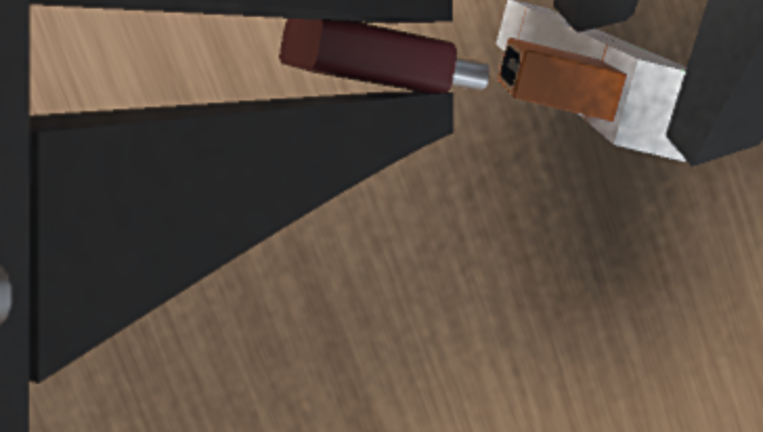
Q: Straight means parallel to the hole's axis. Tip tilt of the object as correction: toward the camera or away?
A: As correction, the tip should be tilted 25° toward the camera.
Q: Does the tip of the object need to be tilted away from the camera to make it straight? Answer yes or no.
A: no
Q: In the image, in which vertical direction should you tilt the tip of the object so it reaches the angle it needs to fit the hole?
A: Down
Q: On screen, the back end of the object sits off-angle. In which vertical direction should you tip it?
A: Up
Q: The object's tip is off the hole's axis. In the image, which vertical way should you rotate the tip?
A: Down
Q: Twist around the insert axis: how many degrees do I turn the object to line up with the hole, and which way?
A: 11°, clockwise
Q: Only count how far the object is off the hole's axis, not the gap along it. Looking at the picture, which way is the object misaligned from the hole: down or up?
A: Down
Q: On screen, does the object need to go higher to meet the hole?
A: Yes
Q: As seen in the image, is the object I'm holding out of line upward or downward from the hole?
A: downward
